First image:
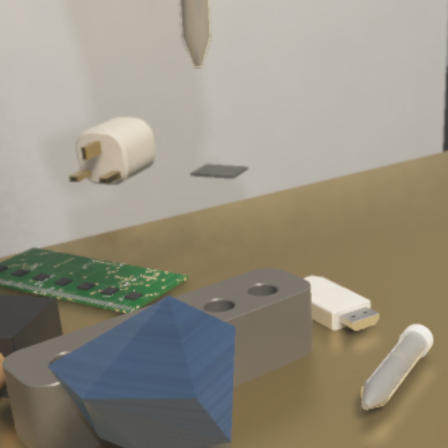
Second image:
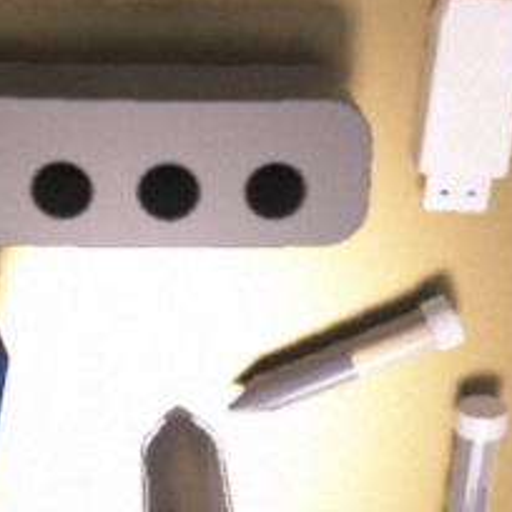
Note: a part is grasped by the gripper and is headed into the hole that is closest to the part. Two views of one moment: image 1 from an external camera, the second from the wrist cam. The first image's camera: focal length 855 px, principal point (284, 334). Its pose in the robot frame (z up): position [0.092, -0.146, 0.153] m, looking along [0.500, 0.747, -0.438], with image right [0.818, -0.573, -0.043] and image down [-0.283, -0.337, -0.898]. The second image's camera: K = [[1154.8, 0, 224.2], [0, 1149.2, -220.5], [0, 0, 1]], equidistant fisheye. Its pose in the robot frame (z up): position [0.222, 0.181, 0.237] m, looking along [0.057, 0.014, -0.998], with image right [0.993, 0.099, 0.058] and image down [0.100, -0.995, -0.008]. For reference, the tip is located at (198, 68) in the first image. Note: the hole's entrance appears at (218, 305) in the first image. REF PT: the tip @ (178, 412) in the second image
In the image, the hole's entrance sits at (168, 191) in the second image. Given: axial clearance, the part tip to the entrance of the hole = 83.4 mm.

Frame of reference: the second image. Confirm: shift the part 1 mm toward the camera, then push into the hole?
No. That move goes the wrong way. Shift the part 1 mm away from the camera. Then slide it straight in.
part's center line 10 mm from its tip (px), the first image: (196, 35)
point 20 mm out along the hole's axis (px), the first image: (214, 253)
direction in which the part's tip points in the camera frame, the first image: [0.02, 0.90, 0.43]
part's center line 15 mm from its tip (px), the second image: (184, 479)
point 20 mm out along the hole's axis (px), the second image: (170, 230)
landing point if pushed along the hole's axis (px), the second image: (169, 189)
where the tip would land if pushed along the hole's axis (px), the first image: (218, 304)
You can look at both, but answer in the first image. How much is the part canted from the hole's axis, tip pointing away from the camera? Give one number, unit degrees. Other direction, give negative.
-0.3
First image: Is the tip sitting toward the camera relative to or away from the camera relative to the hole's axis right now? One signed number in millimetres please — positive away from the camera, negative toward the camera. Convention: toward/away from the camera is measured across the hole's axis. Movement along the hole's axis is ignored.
0
